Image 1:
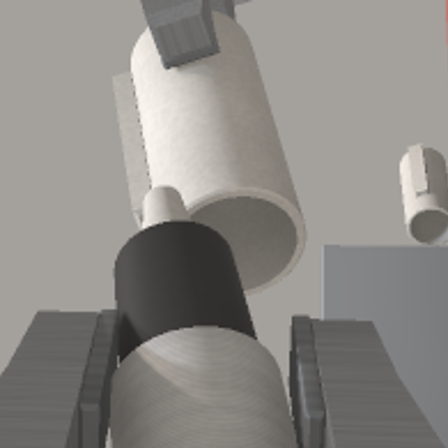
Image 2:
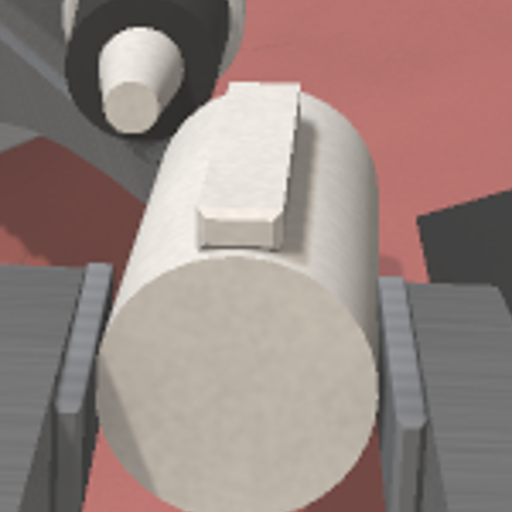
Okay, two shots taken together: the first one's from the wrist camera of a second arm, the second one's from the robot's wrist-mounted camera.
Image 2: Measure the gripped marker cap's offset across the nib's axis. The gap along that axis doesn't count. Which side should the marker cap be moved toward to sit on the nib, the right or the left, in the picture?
left

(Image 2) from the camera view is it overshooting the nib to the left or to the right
to the right

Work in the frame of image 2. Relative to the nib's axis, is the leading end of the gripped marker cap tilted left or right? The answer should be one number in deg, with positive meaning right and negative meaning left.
+2.6

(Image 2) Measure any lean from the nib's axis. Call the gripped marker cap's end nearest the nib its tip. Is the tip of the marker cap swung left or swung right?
It's swung right.

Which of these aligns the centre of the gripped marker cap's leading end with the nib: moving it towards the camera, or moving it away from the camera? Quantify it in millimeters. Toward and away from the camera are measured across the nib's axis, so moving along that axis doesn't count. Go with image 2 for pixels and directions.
Towards, 4 mm

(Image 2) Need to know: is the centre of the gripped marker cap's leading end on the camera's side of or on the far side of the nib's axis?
Far side
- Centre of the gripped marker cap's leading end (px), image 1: (235, 246)
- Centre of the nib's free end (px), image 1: (162, 200)
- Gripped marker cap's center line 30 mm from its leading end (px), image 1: (198, 88)
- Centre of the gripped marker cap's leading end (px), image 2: (268, 192)
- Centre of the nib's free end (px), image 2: (131, 107)
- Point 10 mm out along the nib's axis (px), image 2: (121, 148)
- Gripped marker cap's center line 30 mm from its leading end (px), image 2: (242, 349)
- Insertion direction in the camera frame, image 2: [0.00, -0.26, 0.97]
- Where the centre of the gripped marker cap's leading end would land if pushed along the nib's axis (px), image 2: (268, 183)
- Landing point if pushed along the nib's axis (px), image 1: (237, 257)

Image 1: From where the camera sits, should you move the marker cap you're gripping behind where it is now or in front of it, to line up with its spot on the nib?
In front

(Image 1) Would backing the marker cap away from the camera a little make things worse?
Yes
